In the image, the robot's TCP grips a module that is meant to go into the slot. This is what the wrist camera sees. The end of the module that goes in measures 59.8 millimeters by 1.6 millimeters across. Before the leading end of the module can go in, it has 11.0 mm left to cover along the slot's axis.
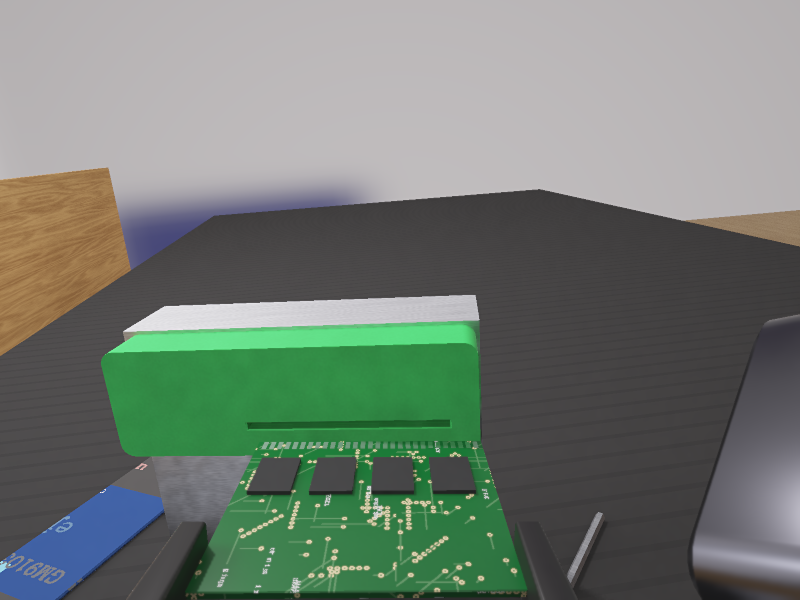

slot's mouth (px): (346, 425)
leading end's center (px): (370, 443)
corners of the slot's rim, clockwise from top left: (247, 423), (448, 420), (449, 427), (248, 429)
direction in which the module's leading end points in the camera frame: [-0.01, -0.24, 0.97]
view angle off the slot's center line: 32.3 degrees
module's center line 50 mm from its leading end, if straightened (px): (331, 595)
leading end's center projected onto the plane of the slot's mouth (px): (375, 422)
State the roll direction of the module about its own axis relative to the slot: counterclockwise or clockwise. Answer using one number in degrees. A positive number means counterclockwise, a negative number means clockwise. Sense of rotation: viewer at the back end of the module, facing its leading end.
-3.6
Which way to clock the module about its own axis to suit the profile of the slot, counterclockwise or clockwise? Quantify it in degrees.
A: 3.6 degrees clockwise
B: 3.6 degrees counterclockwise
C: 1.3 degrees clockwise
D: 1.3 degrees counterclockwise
B
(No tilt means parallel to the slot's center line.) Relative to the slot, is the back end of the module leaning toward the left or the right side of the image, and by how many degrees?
Toward the right side, 4.4 degrees
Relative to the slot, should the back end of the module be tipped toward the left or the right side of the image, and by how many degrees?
Toward the left side, 4.4 degrees
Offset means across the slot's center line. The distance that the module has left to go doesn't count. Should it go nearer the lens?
No
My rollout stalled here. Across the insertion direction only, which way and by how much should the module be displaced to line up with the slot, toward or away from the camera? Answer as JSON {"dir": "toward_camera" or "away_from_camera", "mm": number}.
{"dir": "away_from_camera", "mm": 3.6}
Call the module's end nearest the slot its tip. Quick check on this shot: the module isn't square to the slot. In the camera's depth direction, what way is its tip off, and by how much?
Away from the camera, 4.9°
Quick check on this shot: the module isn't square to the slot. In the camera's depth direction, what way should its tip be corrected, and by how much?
Toward the camera, 4.9°
